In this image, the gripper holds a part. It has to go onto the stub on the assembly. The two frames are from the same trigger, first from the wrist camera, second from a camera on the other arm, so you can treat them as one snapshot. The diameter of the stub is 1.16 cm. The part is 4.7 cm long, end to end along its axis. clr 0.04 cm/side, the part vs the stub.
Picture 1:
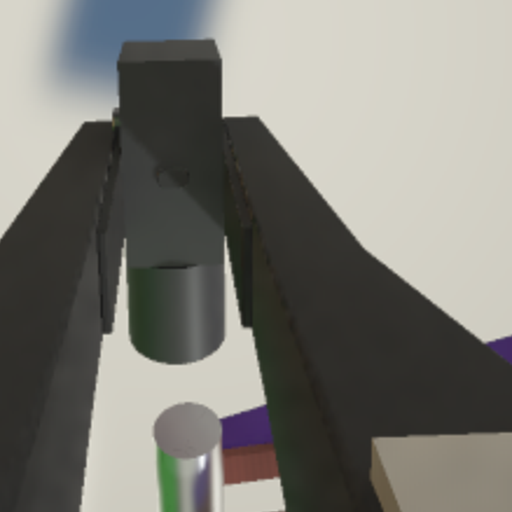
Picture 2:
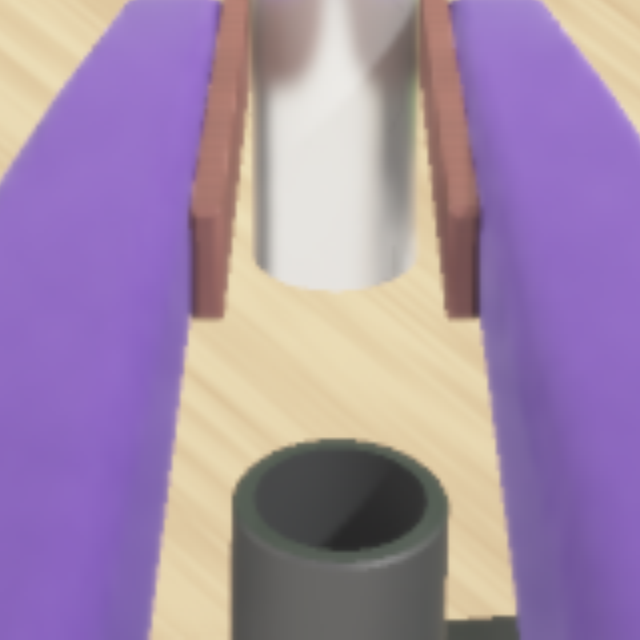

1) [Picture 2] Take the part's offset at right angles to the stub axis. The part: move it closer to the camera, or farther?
Closer
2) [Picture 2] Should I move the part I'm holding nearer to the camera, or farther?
I should move it nearer.
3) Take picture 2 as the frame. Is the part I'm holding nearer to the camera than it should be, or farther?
It's farther than it should be.
